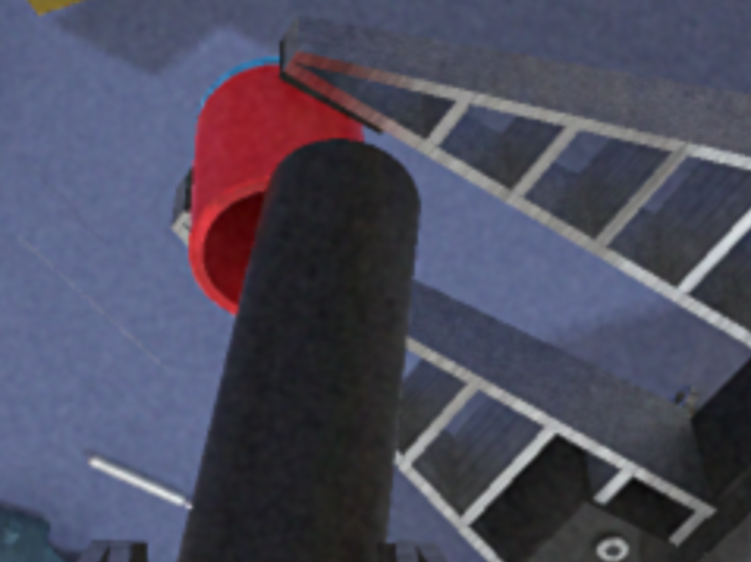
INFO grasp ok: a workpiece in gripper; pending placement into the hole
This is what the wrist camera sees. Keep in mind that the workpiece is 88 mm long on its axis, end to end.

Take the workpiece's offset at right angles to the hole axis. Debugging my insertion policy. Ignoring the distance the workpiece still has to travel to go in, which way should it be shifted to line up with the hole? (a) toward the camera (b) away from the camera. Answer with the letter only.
b

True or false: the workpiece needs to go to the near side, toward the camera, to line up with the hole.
False

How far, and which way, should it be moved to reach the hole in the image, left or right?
7.4 mm left

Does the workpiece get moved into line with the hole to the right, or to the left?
left

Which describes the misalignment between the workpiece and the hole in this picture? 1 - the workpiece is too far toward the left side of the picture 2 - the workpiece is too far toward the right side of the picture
2

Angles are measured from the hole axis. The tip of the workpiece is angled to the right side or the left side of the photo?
It is angled to the right side.

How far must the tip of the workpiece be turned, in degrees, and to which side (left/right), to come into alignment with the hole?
8 degrees, left

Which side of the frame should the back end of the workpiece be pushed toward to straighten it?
Right
